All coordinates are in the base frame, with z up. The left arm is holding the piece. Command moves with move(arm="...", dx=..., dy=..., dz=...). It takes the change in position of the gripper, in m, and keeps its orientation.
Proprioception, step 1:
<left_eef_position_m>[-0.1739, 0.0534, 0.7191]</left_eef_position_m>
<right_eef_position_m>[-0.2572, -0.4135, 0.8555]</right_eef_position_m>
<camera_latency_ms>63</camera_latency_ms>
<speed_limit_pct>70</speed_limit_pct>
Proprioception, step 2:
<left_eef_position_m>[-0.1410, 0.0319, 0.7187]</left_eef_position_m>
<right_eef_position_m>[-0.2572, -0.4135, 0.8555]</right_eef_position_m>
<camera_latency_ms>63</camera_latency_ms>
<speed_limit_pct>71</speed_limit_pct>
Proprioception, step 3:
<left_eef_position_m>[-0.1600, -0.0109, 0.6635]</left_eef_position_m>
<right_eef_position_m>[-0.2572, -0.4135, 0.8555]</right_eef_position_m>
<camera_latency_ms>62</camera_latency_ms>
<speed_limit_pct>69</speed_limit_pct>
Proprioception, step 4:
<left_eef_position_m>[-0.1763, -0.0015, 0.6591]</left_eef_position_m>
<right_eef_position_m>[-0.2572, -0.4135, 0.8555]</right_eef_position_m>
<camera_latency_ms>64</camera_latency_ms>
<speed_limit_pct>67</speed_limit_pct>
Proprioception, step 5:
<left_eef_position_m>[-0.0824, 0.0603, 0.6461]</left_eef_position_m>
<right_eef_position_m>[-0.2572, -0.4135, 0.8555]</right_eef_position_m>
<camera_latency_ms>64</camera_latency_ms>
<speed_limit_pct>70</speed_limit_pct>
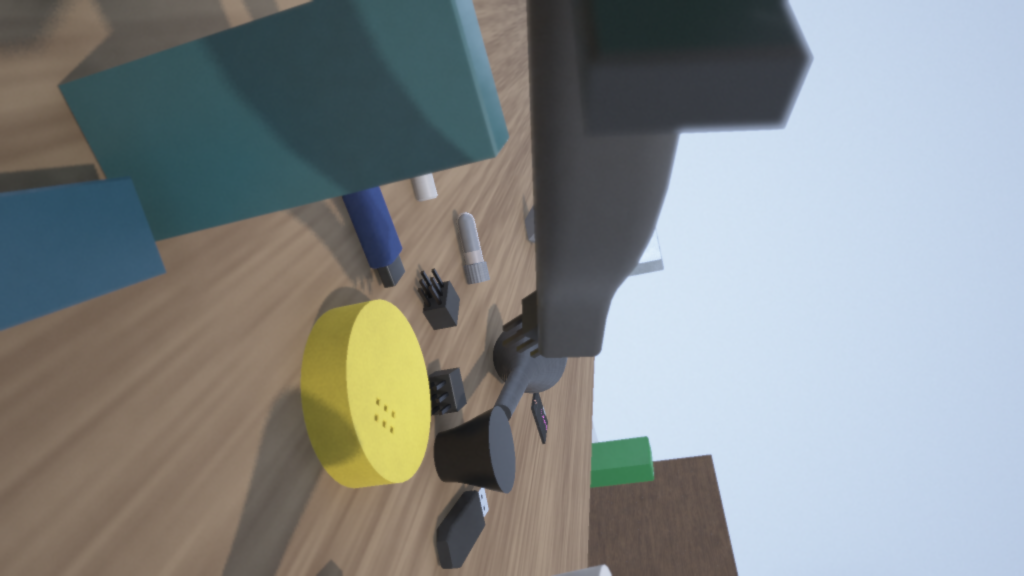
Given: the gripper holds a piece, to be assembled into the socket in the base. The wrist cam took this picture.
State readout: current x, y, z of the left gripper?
[-0.0824, 0.0603, 0.6461]

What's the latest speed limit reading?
70%

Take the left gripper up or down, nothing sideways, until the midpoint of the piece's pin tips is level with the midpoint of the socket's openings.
move(arm="left", dx=0.0000, dy=0.0000, dz=-0.0457)

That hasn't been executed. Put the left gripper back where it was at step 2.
move(arm="left", dx=-0.0586, dy=-0.0284, dz=0.0726)
